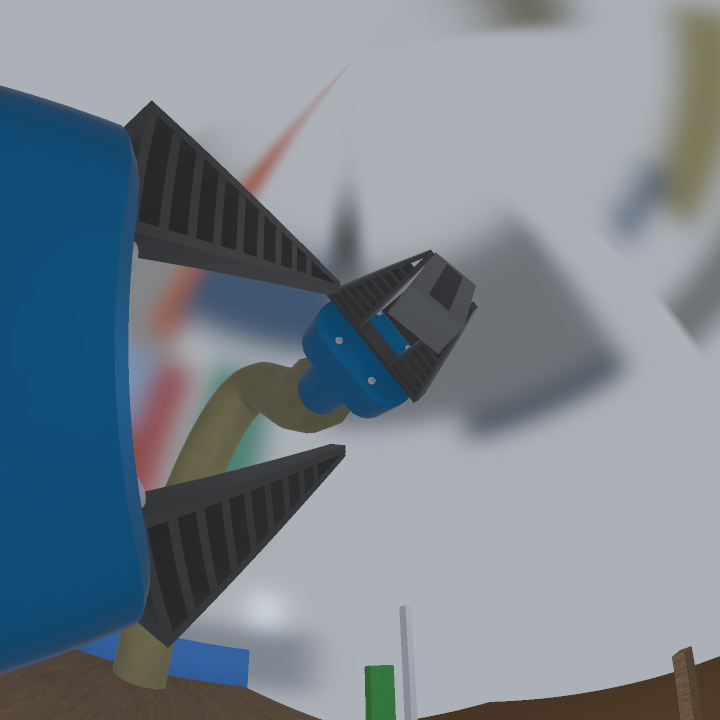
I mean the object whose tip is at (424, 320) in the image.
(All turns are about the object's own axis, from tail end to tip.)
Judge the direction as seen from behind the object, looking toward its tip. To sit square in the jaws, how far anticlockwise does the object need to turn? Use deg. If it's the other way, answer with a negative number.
+9

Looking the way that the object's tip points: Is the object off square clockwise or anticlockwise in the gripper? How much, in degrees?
clockwise, 9 degrees
